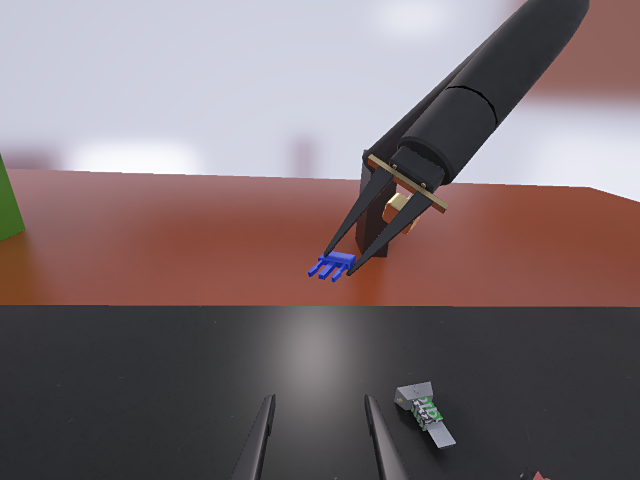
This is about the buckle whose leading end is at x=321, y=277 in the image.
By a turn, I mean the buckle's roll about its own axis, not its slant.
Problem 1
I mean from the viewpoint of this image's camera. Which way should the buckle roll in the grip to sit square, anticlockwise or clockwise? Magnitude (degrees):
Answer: 28.8° clockwise
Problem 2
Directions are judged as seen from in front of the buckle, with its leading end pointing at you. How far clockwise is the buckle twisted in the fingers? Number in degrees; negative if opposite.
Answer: -28.8
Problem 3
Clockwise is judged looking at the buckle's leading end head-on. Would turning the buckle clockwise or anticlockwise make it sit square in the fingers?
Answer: clockwise
